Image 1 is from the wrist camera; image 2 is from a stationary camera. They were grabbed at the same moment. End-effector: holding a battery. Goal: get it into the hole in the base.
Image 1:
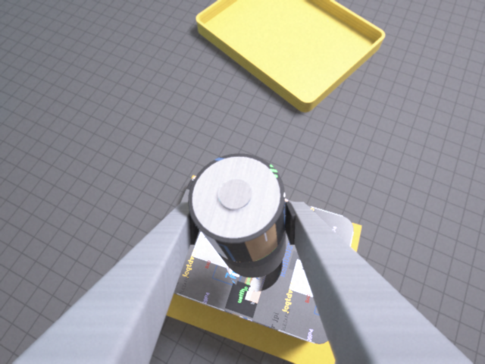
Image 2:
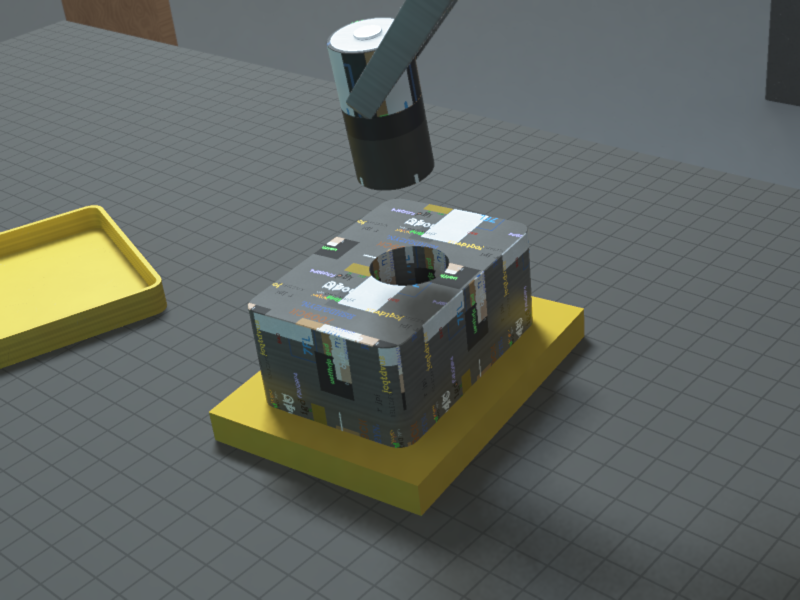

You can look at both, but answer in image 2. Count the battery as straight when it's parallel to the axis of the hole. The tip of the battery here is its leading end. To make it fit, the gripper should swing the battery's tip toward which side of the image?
Left
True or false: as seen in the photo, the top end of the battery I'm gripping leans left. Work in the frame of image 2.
True
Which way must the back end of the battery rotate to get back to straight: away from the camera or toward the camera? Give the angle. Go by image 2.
Away from the camera, 4.3°
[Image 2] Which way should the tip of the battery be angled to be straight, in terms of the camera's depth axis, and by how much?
Toward the camera, 4.3°
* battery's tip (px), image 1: (252, 244)
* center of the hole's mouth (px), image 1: (254, 262)
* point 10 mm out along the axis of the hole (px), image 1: (254, 259)
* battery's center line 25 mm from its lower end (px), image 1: (247, 228)
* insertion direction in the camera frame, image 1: [0.03, 0.40, 0.92]
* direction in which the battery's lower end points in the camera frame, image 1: [0.12, 0.44, 0.89]
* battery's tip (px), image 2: (395, 170)
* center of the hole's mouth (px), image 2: (409, 265)
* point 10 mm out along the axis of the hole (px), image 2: (406, 245)
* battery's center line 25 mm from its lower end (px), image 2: (384, 117)
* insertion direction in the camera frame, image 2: [0.10, 0.86, 0.51]
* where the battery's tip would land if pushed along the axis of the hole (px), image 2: (406, 266)
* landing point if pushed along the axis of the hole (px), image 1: (253, 260)
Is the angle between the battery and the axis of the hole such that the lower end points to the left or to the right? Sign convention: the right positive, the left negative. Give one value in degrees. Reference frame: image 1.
5.5
